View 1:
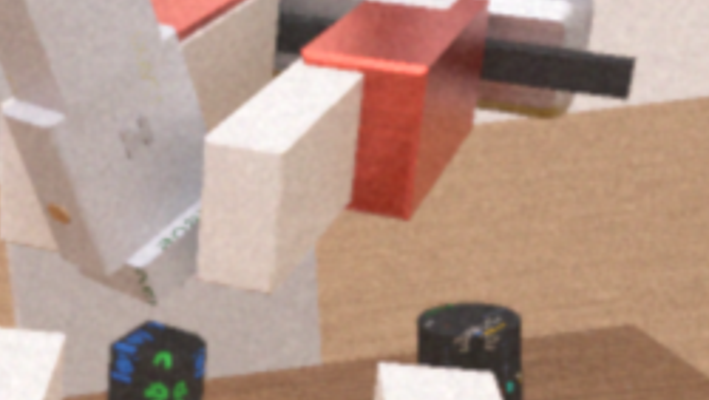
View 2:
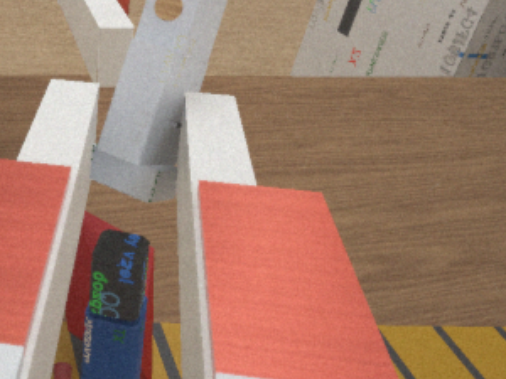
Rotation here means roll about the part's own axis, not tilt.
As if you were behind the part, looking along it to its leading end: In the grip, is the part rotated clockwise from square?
yes

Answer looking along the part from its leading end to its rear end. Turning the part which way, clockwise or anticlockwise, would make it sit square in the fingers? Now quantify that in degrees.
clockwise, 23 degrees

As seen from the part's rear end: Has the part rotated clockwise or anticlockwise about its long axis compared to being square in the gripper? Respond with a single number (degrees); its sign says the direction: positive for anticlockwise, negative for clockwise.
-23

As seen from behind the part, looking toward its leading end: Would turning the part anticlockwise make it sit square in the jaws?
yes
